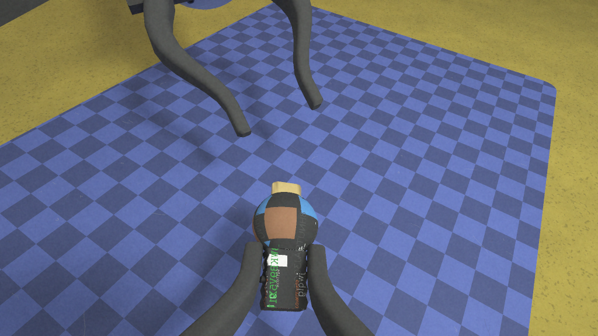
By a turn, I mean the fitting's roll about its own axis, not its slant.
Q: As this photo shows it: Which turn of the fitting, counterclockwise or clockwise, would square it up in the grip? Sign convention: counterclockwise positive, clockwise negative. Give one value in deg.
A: +14
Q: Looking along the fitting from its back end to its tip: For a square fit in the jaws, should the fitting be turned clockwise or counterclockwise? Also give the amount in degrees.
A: Counterclockwise, 14°
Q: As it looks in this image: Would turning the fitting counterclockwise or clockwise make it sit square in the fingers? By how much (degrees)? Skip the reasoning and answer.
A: Counterclockwise, 14°
